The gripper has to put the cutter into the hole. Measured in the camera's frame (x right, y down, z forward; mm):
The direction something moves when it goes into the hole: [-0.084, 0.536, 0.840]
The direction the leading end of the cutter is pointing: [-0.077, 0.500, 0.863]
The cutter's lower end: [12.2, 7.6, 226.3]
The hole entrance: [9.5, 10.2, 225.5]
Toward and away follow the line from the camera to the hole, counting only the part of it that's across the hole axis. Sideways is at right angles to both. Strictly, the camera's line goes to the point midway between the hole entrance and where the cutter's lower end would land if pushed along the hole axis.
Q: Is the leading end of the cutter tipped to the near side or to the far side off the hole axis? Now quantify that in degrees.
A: 2° to the far side
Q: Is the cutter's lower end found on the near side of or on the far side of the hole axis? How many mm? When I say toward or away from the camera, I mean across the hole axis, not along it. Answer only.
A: 3.2 mm to the far side
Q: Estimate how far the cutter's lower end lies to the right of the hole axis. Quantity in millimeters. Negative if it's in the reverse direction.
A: 2.0
